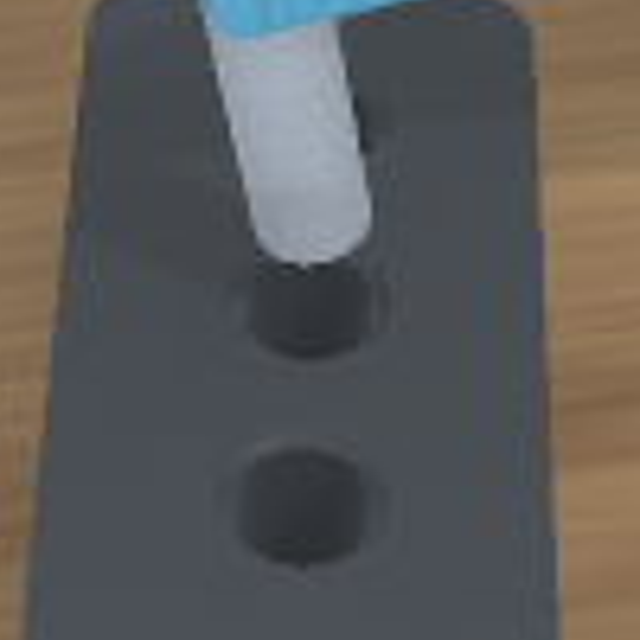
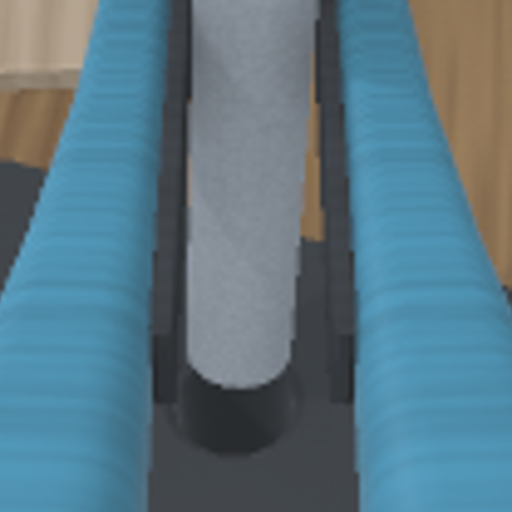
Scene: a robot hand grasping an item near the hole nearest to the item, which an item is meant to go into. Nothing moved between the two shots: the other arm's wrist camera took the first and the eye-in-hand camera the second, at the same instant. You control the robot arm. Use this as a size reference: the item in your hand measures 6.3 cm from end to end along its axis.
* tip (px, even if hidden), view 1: (314, 227)
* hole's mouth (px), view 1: (309, 300)
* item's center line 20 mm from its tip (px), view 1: (278, 59)
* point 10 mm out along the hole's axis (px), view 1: (312, 223)
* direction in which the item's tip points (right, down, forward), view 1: [0.11, 0.67, 0.73]
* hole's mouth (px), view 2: (234, 399)
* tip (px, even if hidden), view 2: (238, 355)
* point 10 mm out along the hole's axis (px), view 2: (230, 344)
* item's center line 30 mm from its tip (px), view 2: (249, 110)
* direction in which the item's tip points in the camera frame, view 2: [-0.04, 0.82, 0.57]
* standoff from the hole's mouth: 9 mm
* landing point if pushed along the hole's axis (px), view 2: (241, 403)
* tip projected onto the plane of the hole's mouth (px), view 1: (311, 293)

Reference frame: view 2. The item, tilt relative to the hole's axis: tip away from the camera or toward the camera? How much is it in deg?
toward, 9°

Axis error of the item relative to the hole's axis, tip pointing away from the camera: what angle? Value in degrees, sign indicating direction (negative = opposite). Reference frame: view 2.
-9

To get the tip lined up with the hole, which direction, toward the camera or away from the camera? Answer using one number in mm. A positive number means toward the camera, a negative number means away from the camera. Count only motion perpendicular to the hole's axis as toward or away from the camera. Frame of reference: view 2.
0

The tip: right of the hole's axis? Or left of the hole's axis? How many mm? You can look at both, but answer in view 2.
right, 1 mm

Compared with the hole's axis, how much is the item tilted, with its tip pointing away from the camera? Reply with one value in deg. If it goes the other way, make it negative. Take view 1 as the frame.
0
